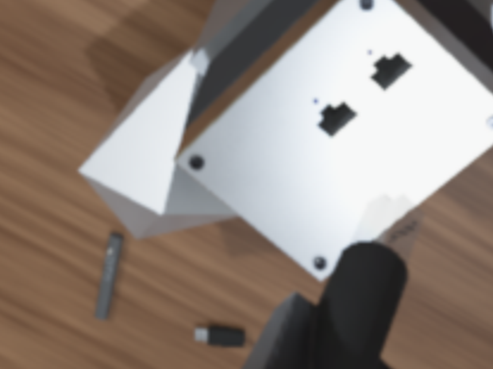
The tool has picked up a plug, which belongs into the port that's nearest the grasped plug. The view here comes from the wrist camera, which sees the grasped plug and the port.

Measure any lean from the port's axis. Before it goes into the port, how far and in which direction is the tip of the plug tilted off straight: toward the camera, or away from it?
8° toward the camera
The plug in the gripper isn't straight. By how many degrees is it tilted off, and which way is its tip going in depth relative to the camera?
8°, tip toward the camera
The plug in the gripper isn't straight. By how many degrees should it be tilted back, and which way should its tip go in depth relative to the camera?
8°, tip away from the camera
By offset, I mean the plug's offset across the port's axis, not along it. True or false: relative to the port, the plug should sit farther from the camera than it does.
True
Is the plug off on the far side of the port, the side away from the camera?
No
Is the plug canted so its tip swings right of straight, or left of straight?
Right
